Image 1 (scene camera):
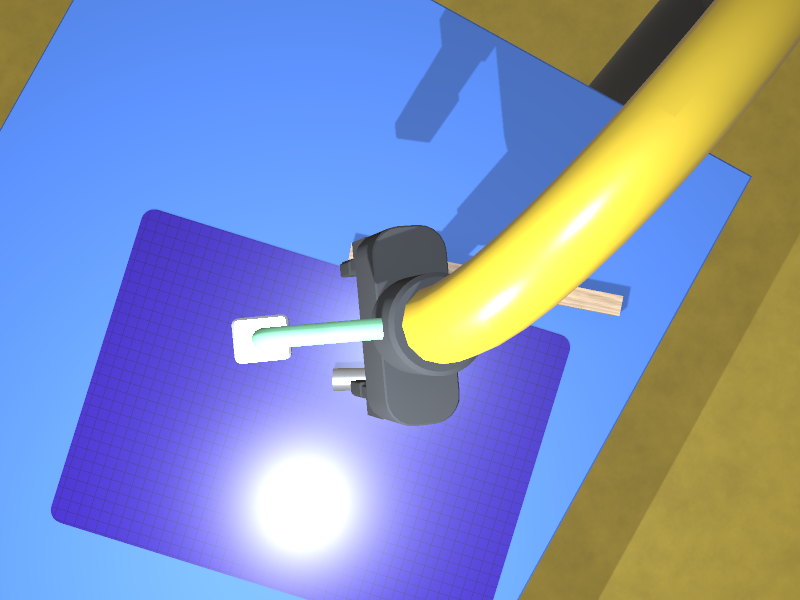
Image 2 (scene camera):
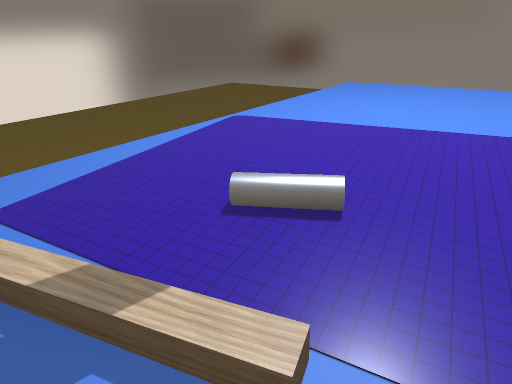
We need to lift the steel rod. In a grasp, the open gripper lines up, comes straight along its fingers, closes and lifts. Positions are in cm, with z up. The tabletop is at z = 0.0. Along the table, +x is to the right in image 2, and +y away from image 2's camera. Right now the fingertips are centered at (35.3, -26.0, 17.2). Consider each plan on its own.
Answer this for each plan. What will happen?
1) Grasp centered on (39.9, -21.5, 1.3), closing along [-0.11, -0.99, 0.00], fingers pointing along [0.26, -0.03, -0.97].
It's held firmly, and lifts cleanly.
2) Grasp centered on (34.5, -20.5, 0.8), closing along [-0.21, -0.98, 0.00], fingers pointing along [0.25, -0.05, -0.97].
It's held firmly, and lifts cleanly.
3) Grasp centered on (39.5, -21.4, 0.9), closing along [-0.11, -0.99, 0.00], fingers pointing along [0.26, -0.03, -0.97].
It's held firmly, and lifts cleanly.
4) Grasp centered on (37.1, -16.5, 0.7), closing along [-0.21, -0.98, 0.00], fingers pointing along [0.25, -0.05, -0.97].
A finger hits the steel rod on the way in.
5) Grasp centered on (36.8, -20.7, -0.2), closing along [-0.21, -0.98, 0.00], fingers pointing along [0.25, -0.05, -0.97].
A finger hits the table on the way in.
